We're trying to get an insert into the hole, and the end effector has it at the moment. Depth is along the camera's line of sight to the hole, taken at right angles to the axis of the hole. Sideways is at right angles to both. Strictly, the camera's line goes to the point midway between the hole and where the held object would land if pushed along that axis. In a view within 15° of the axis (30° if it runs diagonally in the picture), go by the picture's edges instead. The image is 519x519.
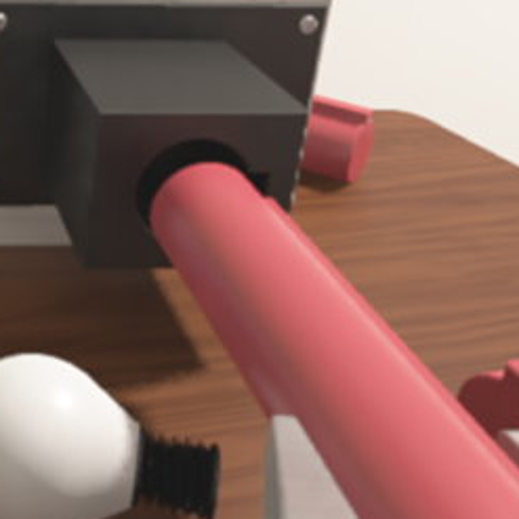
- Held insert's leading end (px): [201, 209]
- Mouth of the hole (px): [193, 193]
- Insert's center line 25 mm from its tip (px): [247, 272]
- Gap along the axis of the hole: 6.9 mm
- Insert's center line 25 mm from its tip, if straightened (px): [247, 272]
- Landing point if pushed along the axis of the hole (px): [190, 195]
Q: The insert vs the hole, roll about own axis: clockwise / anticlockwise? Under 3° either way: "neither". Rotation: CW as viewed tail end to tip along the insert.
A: neither
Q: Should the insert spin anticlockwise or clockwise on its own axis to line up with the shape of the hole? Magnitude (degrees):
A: 0°
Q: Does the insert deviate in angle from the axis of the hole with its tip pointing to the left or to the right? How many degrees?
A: 0°
